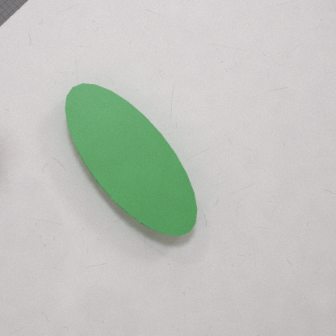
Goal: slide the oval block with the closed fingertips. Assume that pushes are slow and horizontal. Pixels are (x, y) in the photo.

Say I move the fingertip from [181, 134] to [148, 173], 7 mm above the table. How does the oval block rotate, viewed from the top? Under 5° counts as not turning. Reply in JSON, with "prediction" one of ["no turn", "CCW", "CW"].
{"prediction": "CW"}
